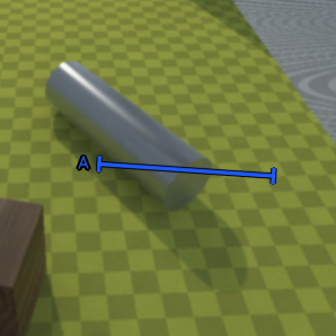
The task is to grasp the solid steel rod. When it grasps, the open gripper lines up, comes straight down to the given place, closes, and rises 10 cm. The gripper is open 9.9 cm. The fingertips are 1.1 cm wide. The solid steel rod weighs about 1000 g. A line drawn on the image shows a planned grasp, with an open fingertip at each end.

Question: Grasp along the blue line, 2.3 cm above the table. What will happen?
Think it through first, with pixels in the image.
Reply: Open fingertips: [99, 164] and [273, 175]
Way in: clear.
The fingers overlap it by 1.3 cm from their tips.
They meet a corner or a slope.
That's too steep for friction to hold.
Answer: It slips out as the fingers close.
